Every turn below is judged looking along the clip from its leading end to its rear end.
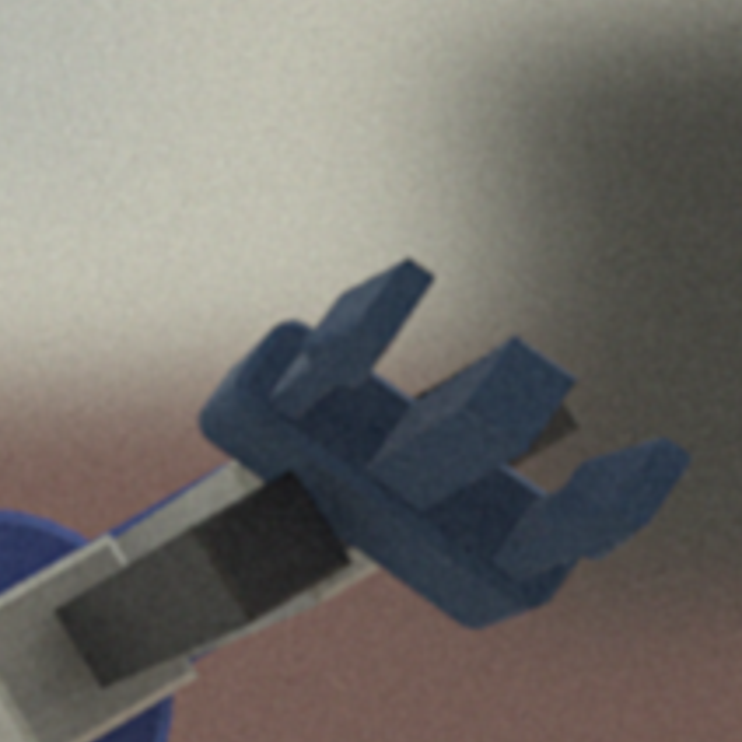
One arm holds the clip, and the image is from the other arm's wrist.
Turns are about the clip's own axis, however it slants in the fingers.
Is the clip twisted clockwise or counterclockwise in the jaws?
Counterclockwise

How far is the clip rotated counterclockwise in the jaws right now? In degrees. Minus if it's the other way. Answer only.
22
